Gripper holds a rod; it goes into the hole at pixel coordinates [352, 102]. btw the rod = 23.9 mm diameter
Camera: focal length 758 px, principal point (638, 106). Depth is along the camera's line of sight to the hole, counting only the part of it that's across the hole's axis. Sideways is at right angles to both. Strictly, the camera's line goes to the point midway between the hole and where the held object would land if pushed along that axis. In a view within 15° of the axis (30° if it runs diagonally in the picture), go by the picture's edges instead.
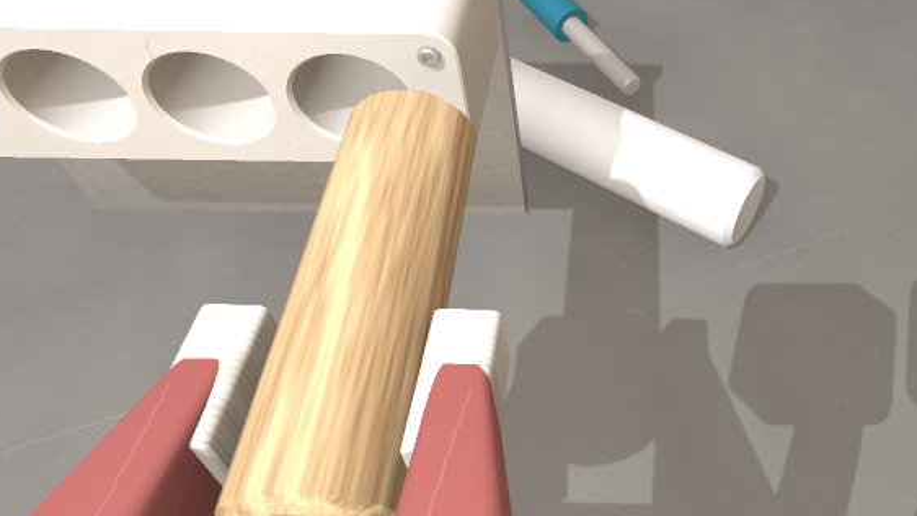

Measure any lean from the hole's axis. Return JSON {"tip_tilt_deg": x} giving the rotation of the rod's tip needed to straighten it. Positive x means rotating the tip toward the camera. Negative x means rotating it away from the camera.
{"tip_tilt_deg": -2}

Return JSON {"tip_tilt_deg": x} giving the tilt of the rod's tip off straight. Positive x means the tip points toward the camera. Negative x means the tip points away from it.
{"tip_tilt_deg": 2}

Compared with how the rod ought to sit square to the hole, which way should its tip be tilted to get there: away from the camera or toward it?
Away from the camera

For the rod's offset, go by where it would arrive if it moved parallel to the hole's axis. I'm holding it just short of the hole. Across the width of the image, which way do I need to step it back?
To the left.

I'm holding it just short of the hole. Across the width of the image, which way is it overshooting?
To the right.

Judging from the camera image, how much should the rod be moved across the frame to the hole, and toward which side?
12.9 mm toward the left

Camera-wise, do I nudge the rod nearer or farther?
farther

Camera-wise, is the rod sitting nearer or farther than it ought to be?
nearer

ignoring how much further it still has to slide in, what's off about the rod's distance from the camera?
it's too close

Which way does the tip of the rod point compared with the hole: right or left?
Left
